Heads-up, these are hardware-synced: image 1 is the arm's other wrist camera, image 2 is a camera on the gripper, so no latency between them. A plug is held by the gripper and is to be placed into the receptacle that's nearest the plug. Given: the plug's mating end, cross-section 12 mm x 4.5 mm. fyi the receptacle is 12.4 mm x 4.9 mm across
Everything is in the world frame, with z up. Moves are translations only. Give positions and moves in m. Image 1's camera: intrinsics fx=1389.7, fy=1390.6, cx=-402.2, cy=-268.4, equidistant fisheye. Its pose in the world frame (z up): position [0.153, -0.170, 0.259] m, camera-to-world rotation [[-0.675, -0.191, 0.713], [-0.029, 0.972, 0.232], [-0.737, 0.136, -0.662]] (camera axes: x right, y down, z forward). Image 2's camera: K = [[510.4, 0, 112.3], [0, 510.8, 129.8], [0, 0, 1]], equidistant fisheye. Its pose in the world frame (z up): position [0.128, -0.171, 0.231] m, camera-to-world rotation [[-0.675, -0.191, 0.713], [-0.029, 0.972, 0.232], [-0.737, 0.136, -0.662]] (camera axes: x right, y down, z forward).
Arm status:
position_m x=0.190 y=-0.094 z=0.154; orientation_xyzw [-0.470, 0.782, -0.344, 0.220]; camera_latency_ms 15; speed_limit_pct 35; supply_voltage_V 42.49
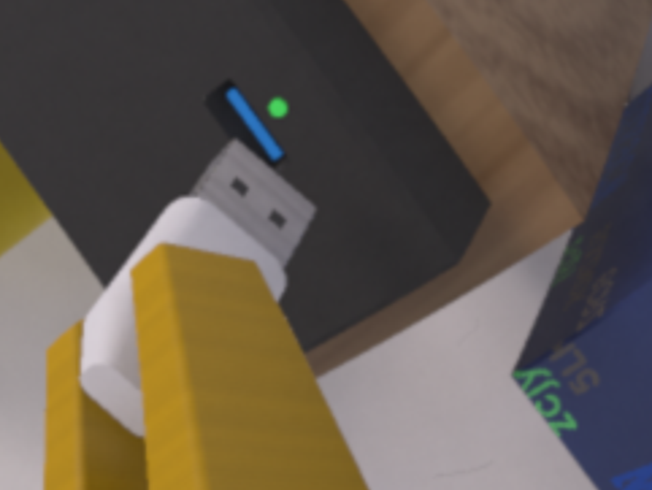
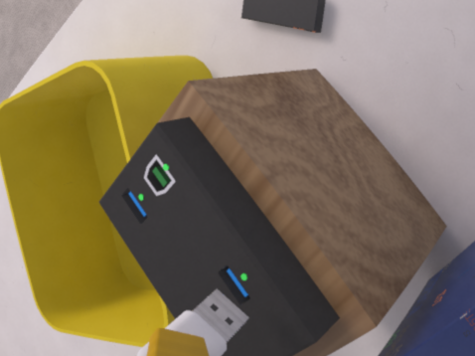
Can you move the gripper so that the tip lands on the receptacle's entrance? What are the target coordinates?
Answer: x=0.197 y=-0.093 z=0.142

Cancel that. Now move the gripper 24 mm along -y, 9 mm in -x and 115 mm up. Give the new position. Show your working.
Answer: Now at x=0.190 y=-0.094 z=0.154
Move by x=-0.009 y=-0.024 z=0.115
x: 0.190 - 0.009 = 0.181
y: -0.094 - 0.024 = -0.118
z: 0.154 + 0.115 = 0.269
Answer: x=0.181 y=-0.118 z=0.269
